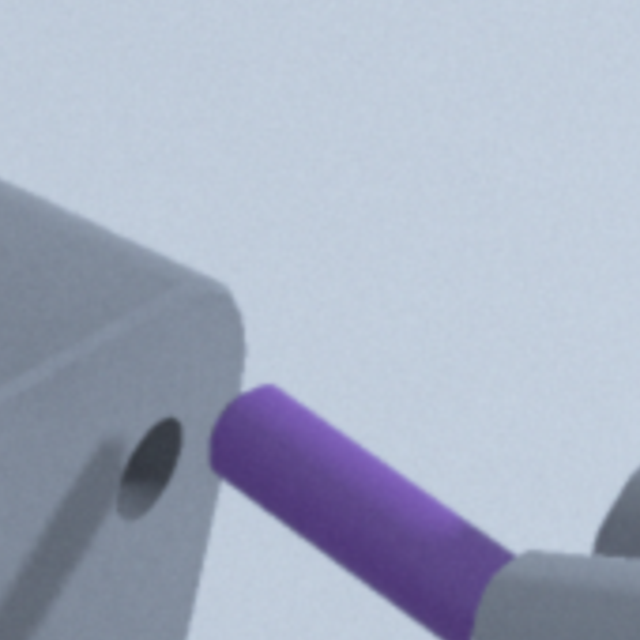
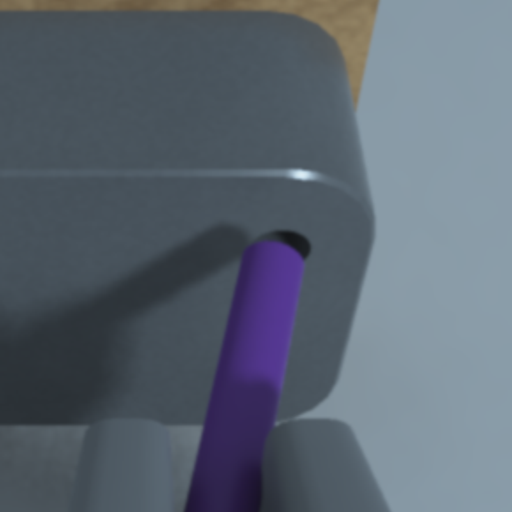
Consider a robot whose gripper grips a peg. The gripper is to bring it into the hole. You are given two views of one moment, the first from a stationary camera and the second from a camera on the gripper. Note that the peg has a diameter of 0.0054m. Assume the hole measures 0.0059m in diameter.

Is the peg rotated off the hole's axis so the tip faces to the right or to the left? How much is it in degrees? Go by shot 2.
14 degrees right
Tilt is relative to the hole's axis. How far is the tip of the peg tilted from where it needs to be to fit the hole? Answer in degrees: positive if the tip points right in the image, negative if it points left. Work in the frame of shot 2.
+14°
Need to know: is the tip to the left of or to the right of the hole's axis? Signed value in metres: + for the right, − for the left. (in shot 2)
-0.001
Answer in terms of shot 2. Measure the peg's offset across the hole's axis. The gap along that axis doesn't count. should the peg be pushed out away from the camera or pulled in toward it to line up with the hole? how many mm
pushed out away from the camera, 6 mm
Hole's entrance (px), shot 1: [150, 469]
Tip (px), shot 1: [241, 427]
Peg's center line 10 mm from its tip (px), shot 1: [384, 529]
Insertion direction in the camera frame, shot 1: [-0.77, -0.36, 0.52]
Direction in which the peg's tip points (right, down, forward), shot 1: [-0.60, -0.43, 0.68]
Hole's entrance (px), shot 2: [279, 250]
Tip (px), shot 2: [273, 257]
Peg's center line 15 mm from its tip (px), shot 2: [243, 406]
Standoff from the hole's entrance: 0.005 m
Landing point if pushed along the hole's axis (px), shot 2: [268, 210]
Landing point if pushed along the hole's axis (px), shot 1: [153, 383]
